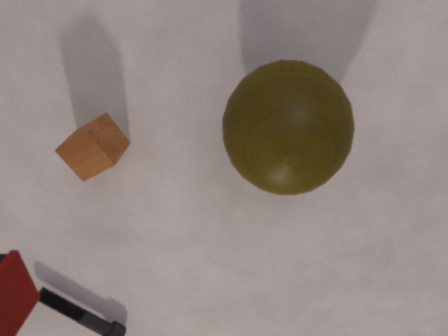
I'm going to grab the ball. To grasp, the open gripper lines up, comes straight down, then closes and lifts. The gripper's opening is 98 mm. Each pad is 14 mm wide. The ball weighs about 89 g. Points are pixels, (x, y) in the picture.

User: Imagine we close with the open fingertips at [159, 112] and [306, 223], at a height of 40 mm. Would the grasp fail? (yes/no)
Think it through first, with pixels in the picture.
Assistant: Way in: clear.
The fingers overlap it by 14 mm from their tips.
They meet a corner or a slope.
That's too steep for friction to hold.
Answer: yes
